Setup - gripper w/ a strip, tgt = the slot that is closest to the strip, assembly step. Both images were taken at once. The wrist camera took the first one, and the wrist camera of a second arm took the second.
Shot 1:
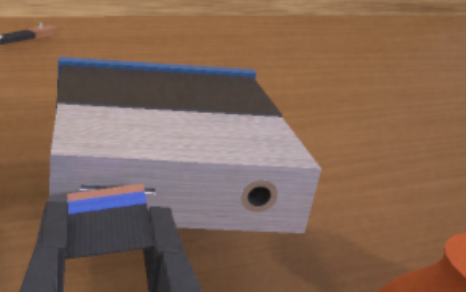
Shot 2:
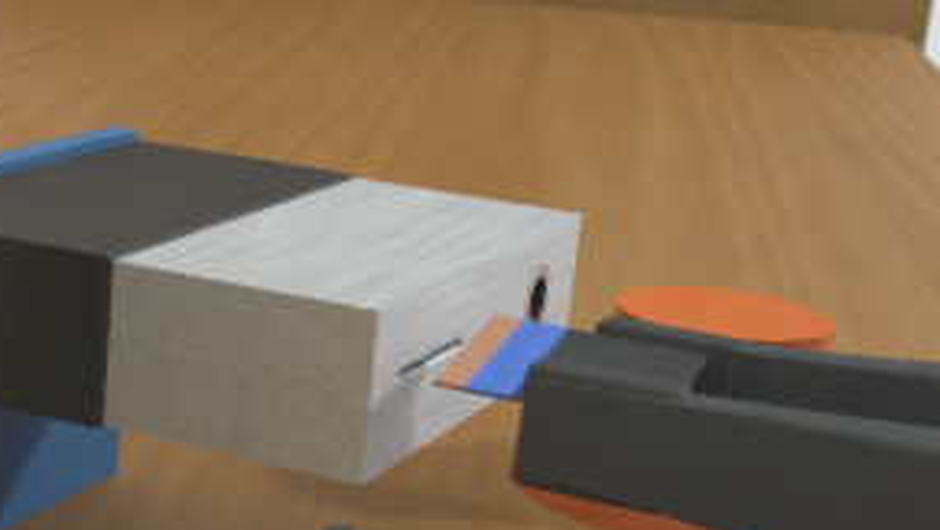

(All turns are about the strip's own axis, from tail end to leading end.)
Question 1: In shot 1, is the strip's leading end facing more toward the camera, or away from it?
away

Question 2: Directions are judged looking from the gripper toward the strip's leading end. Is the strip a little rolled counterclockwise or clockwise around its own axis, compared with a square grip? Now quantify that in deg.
counterclockwise, 12.2 deg

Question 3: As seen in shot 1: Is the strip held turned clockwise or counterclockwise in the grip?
counterclockwise

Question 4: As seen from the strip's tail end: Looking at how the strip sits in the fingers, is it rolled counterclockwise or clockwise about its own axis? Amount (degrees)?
counterclockwise, 12.2 deg

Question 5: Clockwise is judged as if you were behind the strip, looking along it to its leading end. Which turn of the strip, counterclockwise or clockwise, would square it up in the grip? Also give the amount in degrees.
clockwise, 12.2 deg
